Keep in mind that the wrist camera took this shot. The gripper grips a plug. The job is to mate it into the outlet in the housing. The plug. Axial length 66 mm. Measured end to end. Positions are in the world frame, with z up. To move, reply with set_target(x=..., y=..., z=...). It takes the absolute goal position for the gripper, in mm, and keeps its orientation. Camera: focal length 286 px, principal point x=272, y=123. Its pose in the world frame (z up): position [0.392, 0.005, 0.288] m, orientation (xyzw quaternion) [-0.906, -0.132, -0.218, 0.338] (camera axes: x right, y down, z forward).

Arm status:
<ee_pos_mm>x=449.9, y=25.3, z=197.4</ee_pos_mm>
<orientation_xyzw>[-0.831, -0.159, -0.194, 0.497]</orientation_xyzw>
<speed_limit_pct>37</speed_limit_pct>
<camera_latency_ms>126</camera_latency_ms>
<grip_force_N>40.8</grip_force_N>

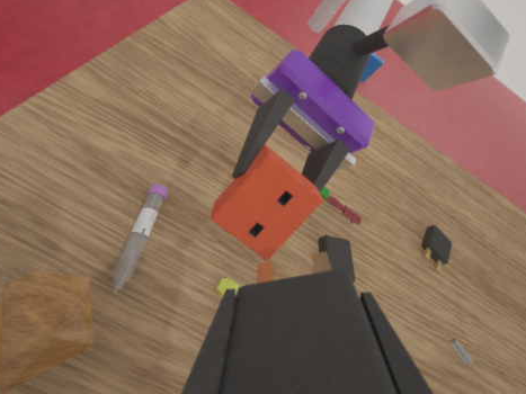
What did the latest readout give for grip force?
40.8 N

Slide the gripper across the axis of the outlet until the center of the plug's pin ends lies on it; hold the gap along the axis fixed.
set_target(x=442.0, y=27.4, z=198.1)
